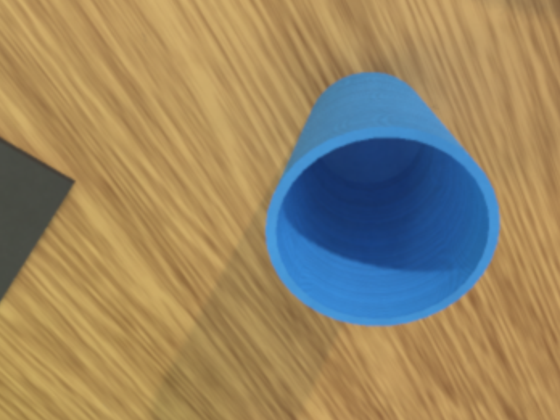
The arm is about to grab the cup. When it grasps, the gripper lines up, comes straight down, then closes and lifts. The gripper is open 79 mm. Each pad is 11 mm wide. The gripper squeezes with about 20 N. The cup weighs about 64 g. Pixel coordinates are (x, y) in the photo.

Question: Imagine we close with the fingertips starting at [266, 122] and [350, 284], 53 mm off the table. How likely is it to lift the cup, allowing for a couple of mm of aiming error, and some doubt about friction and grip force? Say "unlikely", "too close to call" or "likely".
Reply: too close to call
